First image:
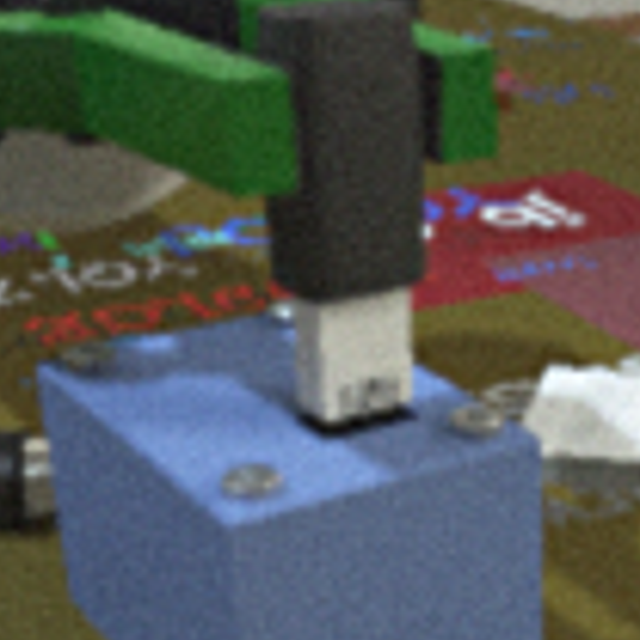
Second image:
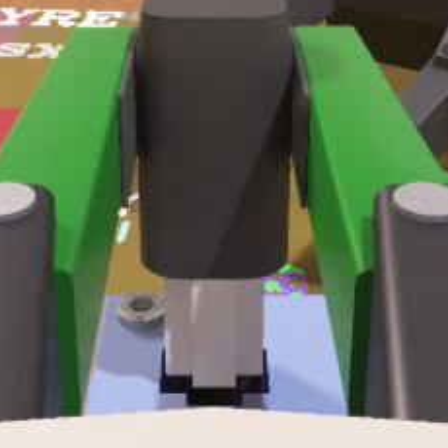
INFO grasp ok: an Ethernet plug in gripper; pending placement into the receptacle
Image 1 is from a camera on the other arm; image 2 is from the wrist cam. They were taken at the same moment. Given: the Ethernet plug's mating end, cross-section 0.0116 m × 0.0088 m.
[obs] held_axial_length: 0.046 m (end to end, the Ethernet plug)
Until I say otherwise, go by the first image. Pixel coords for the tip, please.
[355, 402]
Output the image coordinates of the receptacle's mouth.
[357, 418]
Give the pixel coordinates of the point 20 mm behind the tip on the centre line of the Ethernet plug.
[347, 240]
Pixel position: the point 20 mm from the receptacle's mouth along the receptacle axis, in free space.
[348, 257]
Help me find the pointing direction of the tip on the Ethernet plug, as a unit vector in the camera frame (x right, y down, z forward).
[-0.01, 0.89, 0.46]
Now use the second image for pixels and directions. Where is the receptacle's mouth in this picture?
[214, 370]
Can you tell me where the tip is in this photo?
[214, 358]
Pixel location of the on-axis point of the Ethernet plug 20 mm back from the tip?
[214, 214]
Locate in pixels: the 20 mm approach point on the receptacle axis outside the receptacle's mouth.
[214, 229]
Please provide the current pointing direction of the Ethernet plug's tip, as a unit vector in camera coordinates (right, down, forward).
[0.00, 0.94, 0.34]
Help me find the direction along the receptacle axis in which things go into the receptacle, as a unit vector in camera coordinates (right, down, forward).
[0.00, 0.94, 0.35]
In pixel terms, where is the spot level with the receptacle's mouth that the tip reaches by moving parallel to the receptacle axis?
[214, 371]
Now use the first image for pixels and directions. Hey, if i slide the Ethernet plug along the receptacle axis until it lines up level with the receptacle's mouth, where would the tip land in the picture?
[356, 418]
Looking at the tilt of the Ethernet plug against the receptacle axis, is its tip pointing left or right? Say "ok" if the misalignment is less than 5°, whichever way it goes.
ok
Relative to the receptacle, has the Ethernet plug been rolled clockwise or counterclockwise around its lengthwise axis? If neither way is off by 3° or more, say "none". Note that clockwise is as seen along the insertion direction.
none
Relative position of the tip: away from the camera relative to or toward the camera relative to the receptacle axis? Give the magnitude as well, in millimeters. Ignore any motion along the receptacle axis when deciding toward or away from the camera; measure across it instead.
0.2 mm away
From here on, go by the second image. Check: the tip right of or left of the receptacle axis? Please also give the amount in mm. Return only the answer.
0.0 mm
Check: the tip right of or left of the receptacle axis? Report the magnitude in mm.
0.0 mm
